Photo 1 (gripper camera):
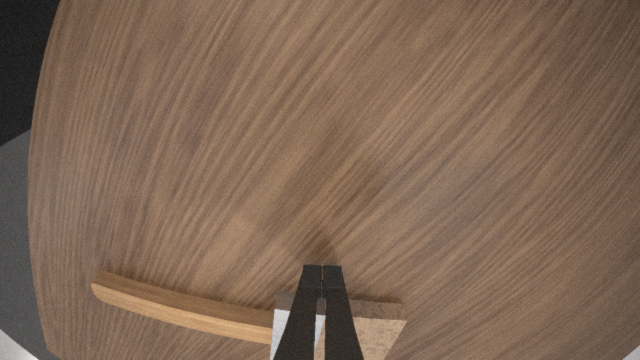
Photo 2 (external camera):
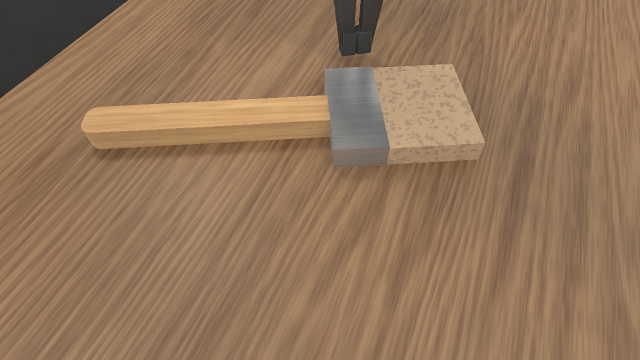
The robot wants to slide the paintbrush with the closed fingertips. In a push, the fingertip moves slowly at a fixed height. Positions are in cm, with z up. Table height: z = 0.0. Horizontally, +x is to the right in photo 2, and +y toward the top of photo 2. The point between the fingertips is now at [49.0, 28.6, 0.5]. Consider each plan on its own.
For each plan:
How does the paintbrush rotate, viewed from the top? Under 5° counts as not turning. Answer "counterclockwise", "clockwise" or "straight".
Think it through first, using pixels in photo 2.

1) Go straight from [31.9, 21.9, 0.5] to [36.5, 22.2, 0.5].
Center of mass: [327, 115]
Path: [22, 134] to [115, 129]
Looking along the push, its line passes 0.1 cm right of the center of mass.
That leaves almost no lever to turn it.
Answer: straight

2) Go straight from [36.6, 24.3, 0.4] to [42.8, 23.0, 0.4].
Center of mass: [327, 115]
Path: [129, 102] to [241, 119]
Looking along the push, its line passes 1.0 cm right of the center of mass.
Pushing on the right turns it counterclockwise.
Answer: counterclockwise

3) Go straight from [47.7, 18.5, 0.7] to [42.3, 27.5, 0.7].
Center of mass: [327, 115]
Path: [338, 186] to [242, 60]
Looking along the push, its line passes 1.9 cm left of the center of mass.
Pushing on the left turns it clockwise.
Answer: clockwise

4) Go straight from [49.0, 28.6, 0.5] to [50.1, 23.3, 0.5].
Center of mass: [327, 115]
Path: [354, 50] to [381, 112]
Looking along the push, its line passes 2.8 cm left of the center of mass.
Pushing on the left turns it clockwise.
Answer: clockwise

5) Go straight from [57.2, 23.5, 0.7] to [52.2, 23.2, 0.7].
Center of mass: [327, 115]
Path: [518, 105] to [423, 110]
Looking along the push, its line passes 0.1 cm left of the center of mass.
That leaves almost no lever to turn it.
Answer: straight

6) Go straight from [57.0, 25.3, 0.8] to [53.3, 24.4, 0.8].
Center of mass: [327, 115]
Path: [506, 82] to [440, 94]
Looking along the push, its line passes 0.1 cm left of the center of mass.
That leaves almost no lever to turn it.
Answer: straight
